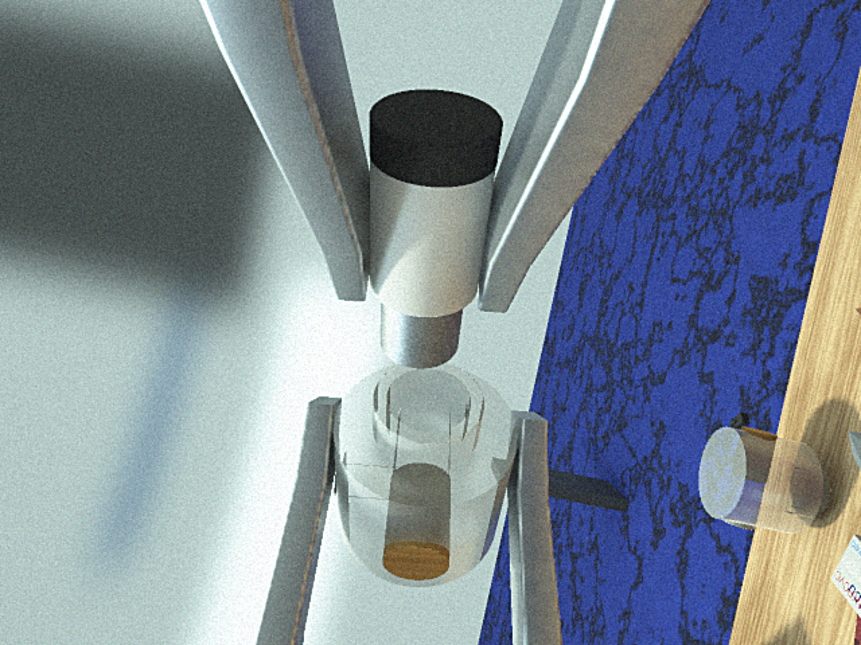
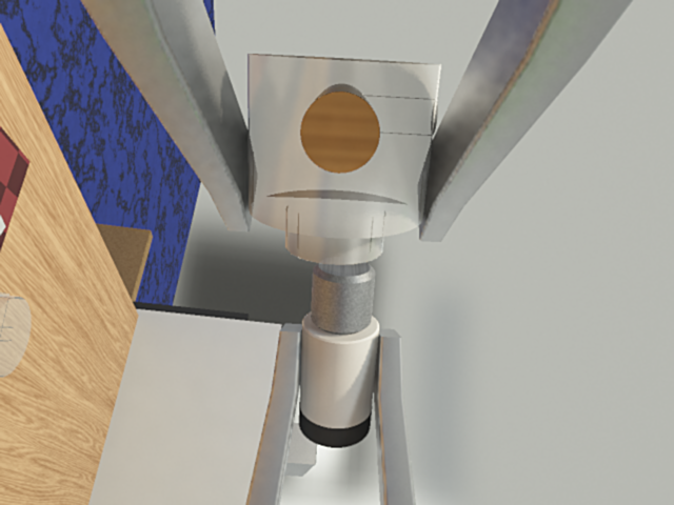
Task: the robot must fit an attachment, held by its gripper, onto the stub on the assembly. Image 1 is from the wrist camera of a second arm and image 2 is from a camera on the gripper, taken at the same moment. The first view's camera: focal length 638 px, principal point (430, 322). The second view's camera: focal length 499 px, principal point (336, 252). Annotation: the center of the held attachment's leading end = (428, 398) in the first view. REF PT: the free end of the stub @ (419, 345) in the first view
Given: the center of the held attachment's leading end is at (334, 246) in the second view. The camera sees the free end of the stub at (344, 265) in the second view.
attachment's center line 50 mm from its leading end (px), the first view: (419, 493)
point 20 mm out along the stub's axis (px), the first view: (415, 390)
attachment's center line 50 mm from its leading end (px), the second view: (342, 96)
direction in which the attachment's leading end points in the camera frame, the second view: [-0.05, 0.93, 0.35]
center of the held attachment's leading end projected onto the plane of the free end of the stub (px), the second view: (332, 277)
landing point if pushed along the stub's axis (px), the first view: (431, 372)
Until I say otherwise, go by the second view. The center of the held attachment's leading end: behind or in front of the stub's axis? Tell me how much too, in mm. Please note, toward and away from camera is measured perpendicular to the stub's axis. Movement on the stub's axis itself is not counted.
in front, 11.1 mm
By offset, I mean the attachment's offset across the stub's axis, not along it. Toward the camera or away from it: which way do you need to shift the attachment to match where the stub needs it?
Away
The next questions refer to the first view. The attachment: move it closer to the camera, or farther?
Farther
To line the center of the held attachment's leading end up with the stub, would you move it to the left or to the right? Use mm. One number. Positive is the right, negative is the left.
-4.4
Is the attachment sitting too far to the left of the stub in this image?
No
